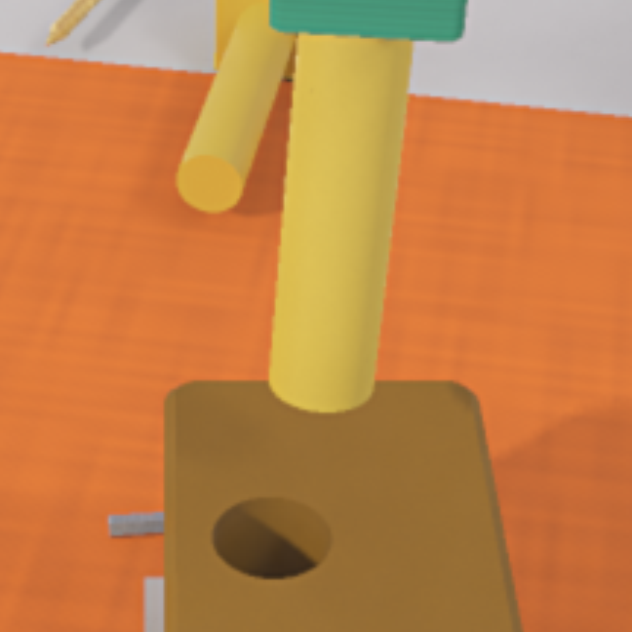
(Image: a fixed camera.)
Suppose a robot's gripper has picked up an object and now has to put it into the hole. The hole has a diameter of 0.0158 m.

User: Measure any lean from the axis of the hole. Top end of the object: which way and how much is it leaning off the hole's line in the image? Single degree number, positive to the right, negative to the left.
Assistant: 2.2°
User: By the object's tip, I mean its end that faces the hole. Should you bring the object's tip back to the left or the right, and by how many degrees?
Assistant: The right, 2.2°
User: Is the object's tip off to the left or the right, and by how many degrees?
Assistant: The left, 2.2°
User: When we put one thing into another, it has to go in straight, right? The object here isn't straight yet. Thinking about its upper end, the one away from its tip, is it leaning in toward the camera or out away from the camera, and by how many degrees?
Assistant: Out away from the camera, 5.2 degrees.
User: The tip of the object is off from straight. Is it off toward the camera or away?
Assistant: toward
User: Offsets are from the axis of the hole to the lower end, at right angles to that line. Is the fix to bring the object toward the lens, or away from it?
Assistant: Toward the lens, 9.6 mm.
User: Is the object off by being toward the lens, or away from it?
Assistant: Away from the lens, 9.6 mm.
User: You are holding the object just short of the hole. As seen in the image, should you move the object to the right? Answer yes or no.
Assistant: No
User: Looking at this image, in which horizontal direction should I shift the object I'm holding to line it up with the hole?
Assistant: To the left.
